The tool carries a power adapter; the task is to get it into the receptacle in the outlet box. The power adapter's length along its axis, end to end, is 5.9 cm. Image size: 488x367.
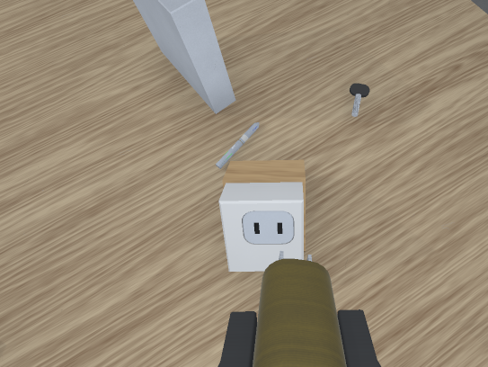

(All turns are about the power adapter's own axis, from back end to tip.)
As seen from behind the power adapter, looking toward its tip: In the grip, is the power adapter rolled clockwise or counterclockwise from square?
Clockwise
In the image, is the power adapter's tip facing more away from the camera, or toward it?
Away
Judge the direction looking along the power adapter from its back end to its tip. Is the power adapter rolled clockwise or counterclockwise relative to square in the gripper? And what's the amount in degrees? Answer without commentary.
Clockwise, 10°
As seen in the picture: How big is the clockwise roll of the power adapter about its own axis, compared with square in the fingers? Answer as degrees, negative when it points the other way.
+10
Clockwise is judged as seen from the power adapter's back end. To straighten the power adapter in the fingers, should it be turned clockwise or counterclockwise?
Counterclockwise
